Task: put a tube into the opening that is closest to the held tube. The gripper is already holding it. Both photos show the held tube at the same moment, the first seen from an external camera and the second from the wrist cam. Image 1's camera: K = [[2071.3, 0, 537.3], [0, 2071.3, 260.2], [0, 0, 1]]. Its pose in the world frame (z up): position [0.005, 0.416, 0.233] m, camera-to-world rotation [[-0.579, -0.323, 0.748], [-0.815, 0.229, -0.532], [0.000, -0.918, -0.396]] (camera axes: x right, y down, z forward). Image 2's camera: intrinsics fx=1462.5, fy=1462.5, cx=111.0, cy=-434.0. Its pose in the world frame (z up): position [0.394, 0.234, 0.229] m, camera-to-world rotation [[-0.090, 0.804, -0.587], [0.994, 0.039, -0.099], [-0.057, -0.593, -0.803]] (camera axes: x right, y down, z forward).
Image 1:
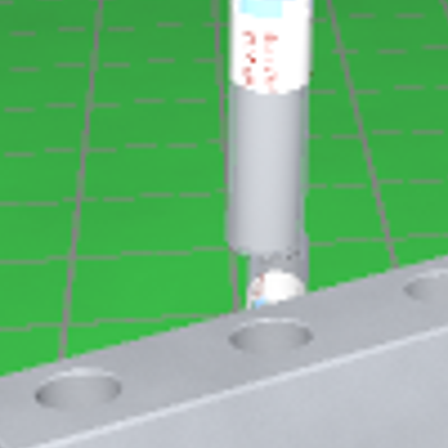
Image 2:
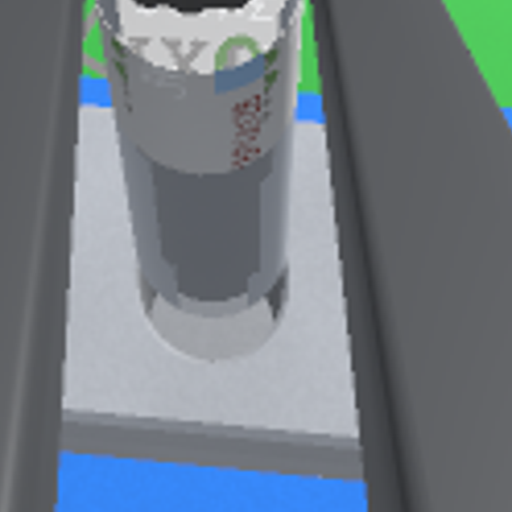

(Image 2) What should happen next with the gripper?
Swing the tube's top 7° down in the image, pivoting on its tip. Then guide it straight in.

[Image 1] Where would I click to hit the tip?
(265, 244)

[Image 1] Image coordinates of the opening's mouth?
(270, 335)

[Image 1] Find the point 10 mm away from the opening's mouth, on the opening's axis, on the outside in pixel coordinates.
(268, 292)

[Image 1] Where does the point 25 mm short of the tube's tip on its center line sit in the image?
(268, 135)

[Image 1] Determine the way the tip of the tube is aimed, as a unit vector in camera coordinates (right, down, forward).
[-0.09, 0.88, 0.47]

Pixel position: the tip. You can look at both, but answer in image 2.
(211, 238)

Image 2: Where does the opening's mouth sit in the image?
(211, 277)

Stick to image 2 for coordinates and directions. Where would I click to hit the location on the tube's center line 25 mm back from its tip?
(206, 141)

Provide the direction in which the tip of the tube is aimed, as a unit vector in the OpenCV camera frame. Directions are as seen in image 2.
[0.07, 0.69, 0.73]

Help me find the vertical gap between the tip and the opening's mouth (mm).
20.8

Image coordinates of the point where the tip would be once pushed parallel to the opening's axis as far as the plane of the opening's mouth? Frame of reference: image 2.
(211, 278)

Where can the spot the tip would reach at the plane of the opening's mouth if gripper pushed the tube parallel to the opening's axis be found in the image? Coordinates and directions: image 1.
(270, 335)
